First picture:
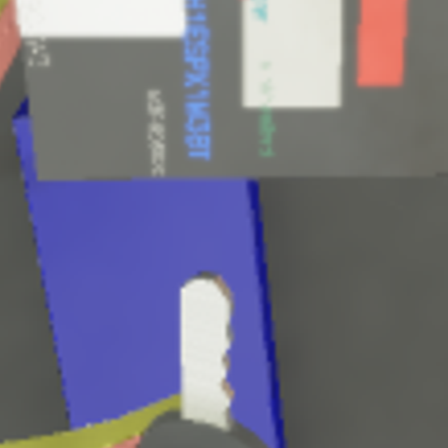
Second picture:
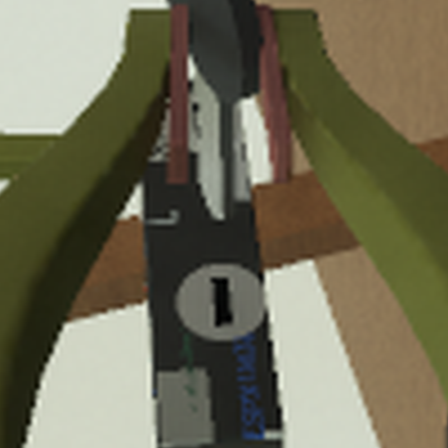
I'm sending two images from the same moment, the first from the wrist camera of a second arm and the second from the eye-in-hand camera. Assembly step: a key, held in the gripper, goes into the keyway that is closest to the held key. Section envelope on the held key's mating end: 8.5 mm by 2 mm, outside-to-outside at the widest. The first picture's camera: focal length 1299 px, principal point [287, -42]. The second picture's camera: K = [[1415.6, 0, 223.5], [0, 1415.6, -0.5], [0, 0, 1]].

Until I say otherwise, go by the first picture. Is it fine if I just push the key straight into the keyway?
No. Turn the key 21 degrees clockwise, as seen from its rear end. Shift the key 3 mm to the right and 1 mm away from the viewer. Then slide it straight in.

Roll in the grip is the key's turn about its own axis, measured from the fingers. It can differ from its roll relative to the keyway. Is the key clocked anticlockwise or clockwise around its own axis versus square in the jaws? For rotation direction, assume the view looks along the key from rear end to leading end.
Anticlockwise
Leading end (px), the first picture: [208, 276]
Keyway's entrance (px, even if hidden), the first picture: [221, 128]
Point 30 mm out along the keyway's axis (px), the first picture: [225, 286]
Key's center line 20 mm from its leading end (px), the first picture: [209, 374]
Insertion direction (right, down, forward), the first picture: [0.00, -0.87, -0.49]
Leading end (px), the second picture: [217, 209]
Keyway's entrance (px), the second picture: [222, 301]
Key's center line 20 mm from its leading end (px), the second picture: [213, 119]
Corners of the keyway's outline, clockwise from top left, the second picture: [211, 278], [227, 277], [233, 325], [216, 326]
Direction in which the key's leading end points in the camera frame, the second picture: [0.02, 0.71, 0.70]
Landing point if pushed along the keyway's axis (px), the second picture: [216, 315]
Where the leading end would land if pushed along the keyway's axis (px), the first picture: [203, 132]
